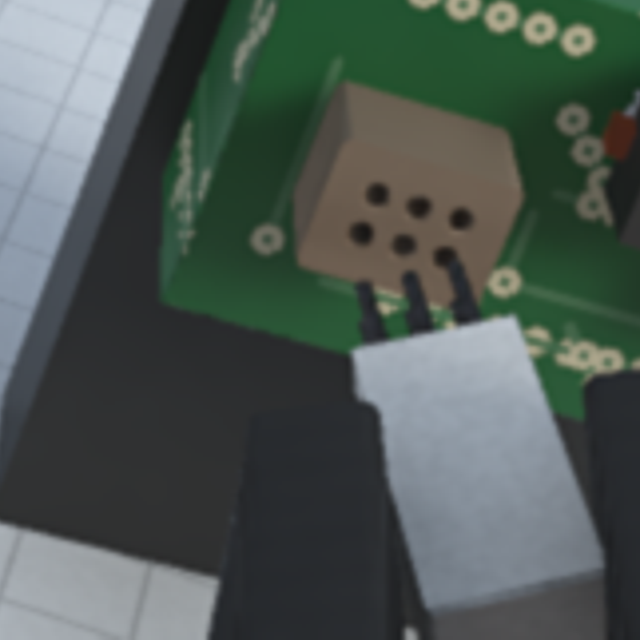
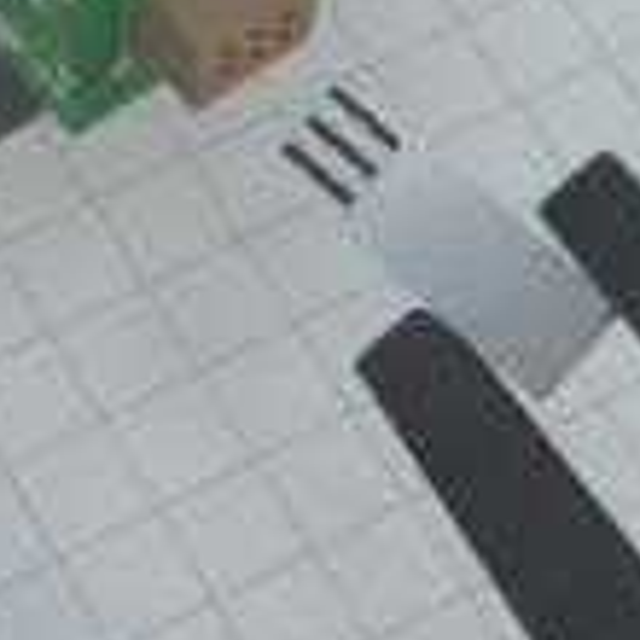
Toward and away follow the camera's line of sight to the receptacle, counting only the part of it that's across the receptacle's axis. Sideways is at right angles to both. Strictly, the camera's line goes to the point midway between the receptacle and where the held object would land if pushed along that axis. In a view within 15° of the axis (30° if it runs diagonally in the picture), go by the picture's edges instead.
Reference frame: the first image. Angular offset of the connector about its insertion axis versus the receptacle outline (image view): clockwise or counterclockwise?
counterclockwise

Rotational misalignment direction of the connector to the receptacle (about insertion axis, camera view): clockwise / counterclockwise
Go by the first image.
counterclockwise

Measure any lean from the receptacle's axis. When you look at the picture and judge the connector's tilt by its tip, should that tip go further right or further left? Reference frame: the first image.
The tip should go further right.

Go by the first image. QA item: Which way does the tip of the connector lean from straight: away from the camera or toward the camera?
The tip leans 10° toward the camera.

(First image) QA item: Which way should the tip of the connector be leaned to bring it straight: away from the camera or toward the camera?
The tip should be leaned 10° away from the camera.

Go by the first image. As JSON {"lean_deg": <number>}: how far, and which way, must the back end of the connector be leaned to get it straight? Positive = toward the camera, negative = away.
{"lean_deg": 10}
